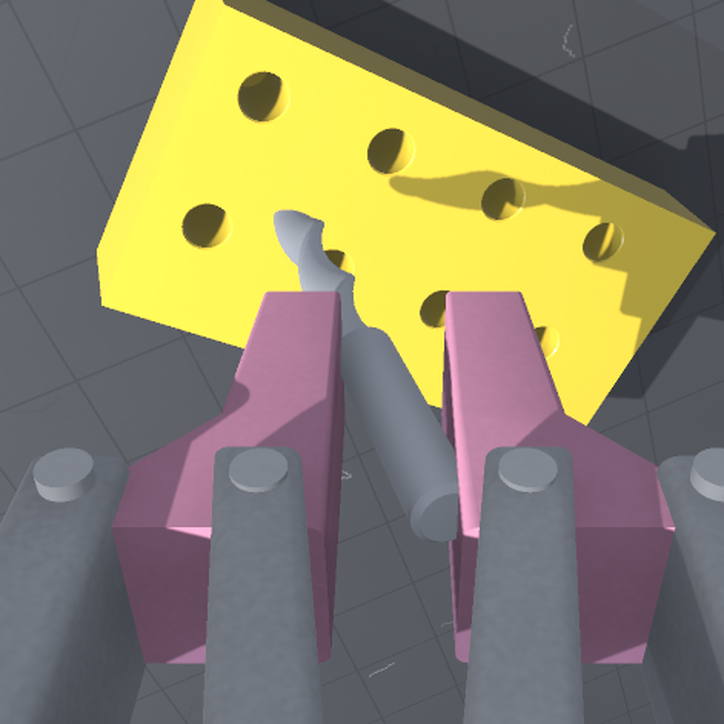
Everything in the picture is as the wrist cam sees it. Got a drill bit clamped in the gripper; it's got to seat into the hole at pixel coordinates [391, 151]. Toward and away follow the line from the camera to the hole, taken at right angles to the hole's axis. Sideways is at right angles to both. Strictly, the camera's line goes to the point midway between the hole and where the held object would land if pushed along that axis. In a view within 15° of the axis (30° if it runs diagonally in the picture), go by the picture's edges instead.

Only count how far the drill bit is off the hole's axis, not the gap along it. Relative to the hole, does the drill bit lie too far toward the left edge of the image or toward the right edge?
It lies too far toward the left edge.
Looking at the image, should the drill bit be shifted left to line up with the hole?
No
